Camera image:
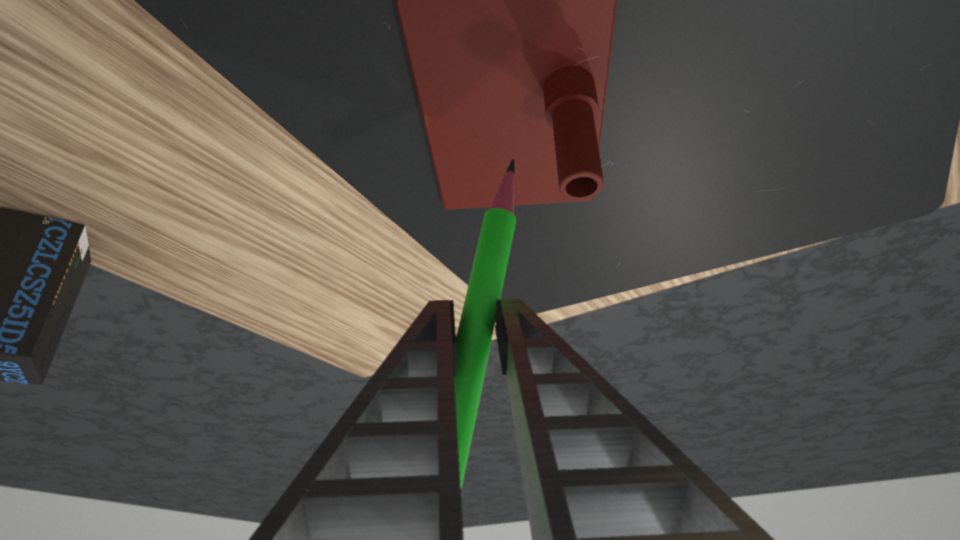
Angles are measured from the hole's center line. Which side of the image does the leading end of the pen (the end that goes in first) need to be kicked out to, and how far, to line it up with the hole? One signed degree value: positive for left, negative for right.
12°

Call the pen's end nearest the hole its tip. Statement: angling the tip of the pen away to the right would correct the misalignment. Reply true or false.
false

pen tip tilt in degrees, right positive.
12

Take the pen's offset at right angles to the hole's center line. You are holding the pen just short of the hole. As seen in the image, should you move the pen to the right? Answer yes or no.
Yes

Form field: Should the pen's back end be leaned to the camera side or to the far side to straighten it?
The back end should be leaned 2° to the camera side.

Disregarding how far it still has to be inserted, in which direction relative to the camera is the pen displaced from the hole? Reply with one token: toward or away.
toward

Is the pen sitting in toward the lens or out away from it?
in
